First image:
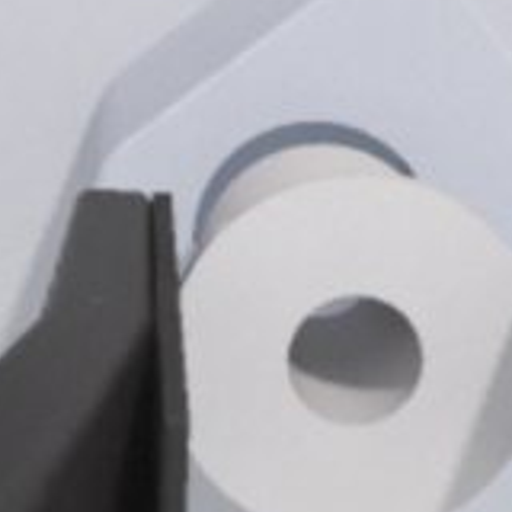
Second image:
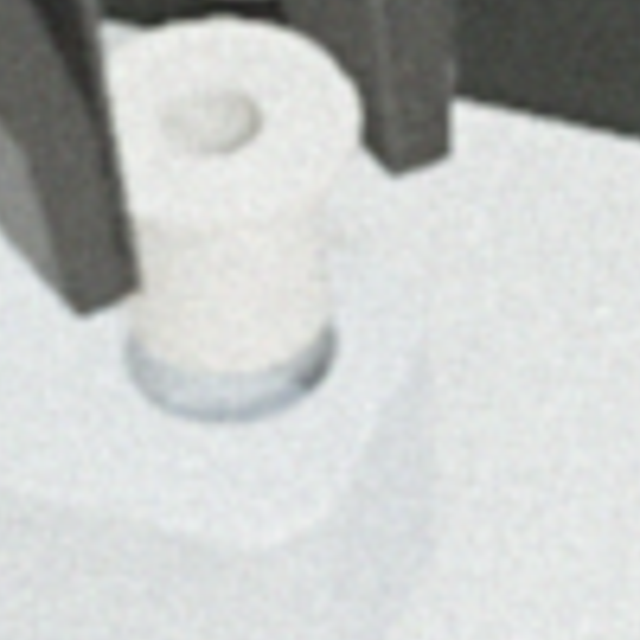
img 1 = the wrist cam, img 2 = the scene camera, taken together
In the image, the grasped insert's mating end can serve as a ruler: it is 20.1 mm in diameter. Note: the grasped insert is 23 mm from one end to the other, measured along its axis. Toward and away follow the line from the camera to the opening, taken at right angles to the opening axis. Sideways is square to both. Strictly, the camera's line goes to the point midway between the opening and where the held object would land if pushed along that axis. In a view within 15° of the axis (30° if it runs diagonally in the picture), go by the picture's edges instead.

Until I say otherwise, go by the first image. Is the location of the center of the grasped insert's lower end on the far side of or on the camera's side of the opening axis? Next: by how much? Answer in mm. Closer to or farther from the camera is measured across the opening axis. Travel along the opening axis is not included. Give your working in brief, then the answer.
The first image: leading end at (318, 261), opening at (312, 238)
The second image: leading end at (228, 297), opening at (230, 347)
Let g be the gap along the axis, d the offset away from the first image's camera, and s the offset to the right in the first image
s ≈ -0.2 mm
In the first image it looks 1.9 mm out along the axis: 0.31 g + 0.95 d = 1.9
In the second image it looks 4.8 mm out along the axis: 0.7 g + 0.48 d - 0.52 s = 4.8
Solving: g = 6.9 mm, d = -0.2 mm
So: camera's side, 0.2 mm
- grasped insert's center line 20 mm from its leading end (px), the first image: (349, 344)
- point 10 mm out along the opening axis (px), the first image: (326, 274)
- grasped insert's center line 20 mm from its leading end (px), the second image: (214, 147)
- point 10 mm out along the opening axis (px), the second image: (223, 274)
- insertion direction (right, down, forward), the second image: [0.03, 0.67, 0.74]
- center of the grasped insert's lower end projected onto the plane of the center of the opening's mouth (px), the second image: (233, 347)
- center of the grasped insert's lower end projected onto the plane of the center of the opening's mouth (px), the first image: (309, 237)
